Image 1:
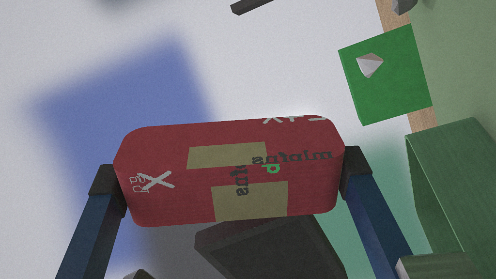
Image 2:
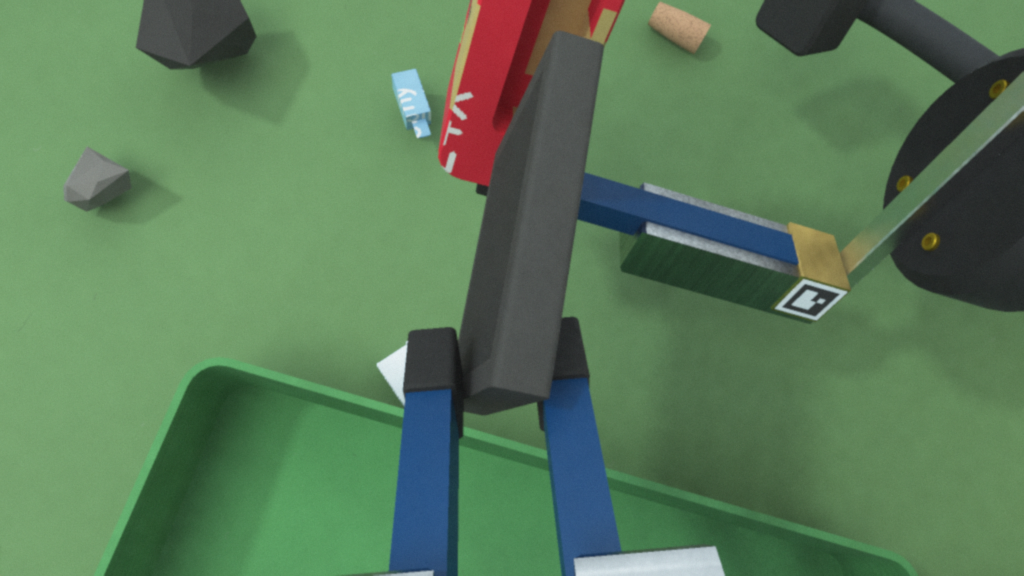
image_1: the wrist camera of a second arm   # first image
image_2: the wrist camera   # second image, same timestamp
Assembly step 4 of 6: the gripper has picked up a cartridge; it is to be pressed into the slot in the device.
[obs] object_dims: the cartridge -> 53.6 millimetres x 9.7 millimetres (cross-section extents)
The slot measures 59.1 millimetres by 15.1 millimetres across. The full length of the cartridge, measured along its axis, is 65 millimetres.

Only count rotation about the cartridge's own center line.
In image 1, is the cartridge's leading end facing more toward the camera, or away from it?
toward
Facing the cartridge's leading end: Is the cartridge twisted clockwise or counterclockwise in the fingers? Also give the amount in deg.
15° counterclockwise
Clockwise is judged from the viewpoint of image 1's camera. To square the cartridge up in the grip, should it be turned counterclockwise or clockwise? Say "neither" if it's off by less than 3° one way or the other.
clockwise
